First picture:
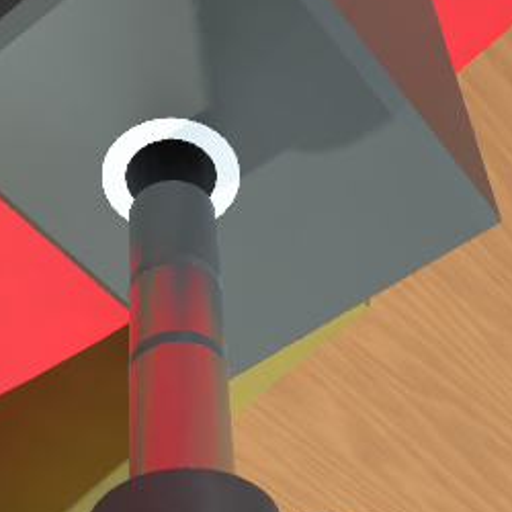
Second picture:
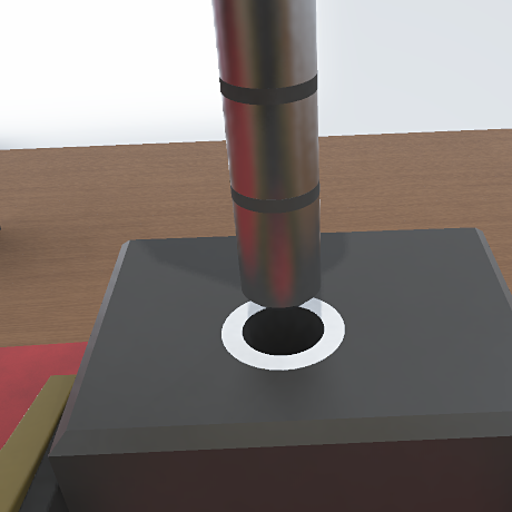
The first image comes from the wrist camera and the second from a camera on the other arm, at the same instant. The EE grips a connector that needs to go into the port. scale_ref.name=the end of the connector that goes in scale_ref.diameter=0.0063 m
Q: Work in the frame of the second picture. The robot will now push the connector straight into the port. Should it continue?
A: Yes. It's lined up and straight, so push it straight in.
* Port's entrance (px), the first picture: x=171, y=177
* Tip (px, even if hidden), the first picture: x=172, y=208
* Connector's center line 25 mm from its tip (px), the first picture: x=181, y=466
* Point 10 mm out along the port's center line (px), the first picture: x=174, y=263
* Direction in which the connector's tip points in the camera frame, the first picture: [-0.05, -0.74, 0.67]
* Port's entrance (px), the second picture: x=283, y=329
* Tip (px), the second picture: x=281, y=294
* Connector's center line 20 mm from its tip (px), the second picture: x=265, y=31
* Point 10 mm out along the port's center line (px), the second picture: x=276, y=224
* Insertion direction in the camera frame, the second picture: [0.01, 0.78, 0.62]
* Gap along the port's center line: 3.7 mm
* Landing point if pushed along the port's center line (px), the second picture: x=284, y=329
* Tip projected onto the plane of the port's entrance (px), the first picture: x=171, y=178
